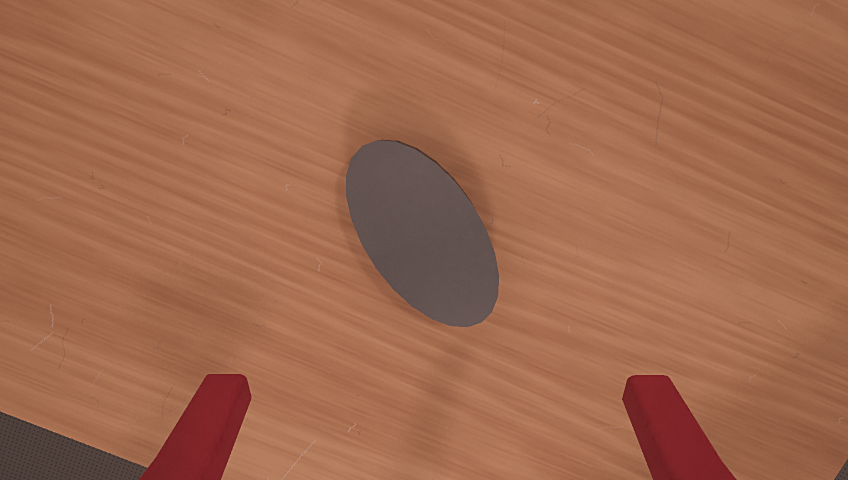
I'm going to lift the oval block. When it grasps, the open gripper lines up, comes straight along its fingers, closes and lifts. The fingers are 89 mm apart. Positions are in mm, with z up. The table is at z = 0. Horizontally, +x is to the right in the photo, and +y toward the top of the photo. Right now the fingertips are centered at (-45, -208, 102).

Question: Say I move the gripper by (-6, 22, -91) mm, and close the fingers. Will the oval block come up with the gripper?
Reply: Yes
